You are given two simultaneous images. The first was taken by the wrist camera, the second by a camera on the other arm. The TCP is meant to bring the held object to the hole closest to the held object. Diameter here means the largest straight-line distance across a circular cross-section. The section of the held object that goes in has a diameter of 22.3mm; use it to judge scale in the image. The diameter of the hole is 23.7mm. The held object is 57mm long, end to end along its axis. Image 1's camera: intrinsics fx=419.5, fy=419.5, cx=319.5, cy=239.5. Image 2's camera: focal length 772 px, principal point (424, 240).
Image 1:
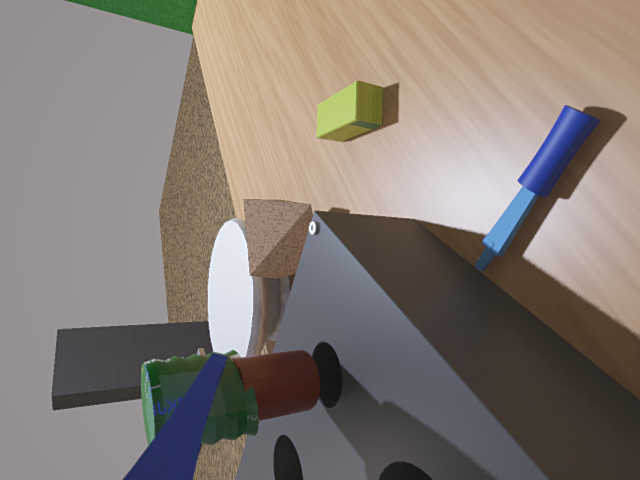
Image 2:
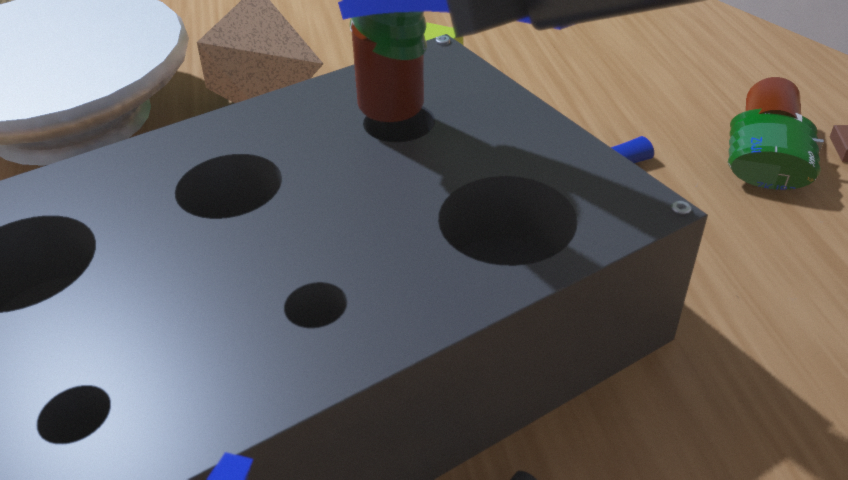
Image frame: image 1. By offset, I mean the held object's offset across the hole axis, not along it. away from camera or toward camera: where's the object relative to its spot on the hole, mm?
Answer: away from camera, 2 mm

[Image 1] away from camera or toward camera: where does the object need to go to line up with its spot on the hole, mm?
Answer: toward camera, 2 mm

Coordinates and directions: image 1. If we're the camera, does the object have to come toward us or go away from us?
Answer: toward us

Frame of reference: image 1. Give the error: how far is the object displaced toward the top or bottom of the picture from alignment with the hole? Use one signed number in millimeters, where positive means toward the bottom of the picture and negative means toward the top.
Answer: +1 mm

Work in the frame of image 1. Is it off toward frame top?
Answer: No
